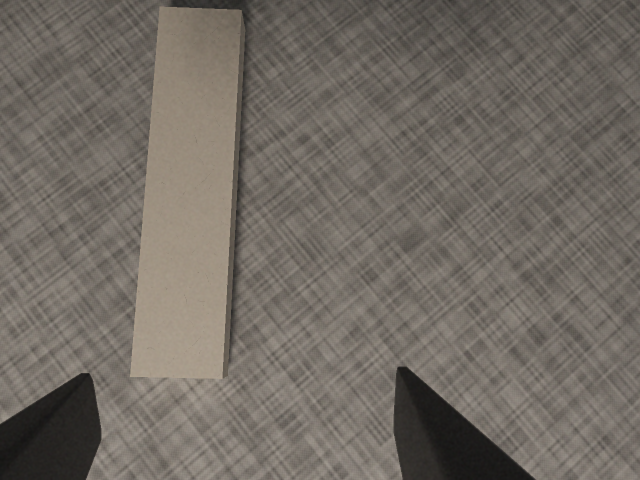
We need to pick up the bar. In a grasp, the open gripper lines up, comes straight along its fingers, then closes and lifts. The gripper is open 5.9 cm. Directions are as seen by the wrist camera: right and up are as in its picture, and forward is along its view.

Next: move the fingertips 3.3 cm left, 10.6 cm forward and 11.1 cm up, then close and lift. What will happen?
It's held firmly, and lifts cleanly.

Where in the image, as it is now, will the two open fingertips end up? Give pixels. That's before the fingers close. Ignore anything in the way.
[123, 40] and [274, 40]

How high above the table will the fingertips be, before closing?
1.1 cm
